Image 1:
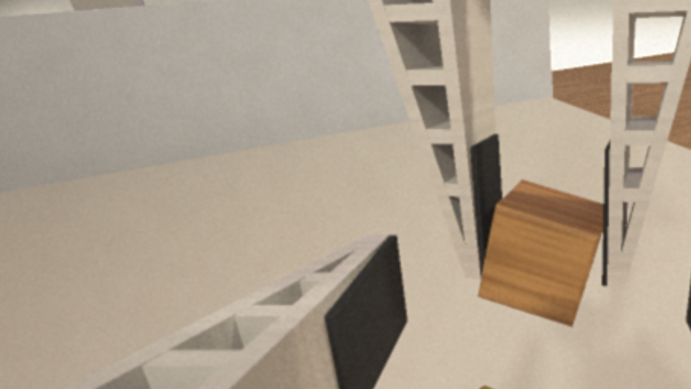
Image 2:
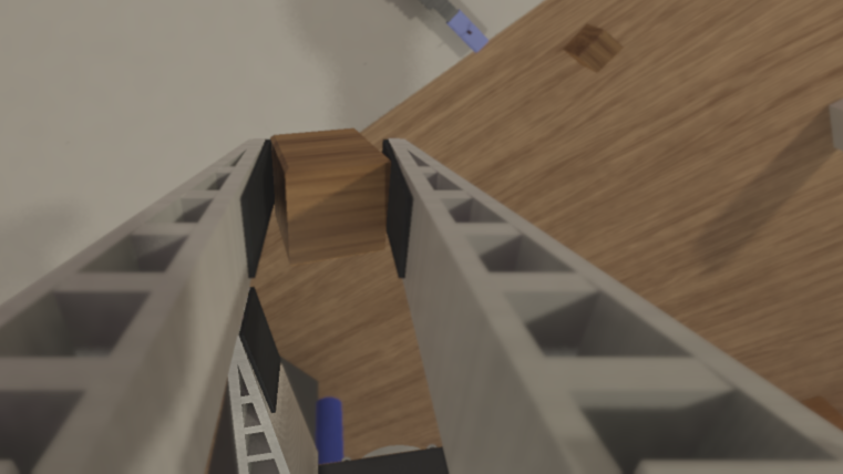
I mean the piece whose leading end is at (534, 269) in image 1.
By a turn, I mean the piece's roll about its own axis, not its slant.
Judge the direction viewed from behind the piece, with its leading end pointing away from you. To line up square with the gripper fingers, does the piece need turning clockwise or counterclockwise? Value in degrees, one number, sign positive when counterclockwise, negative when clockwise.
-15
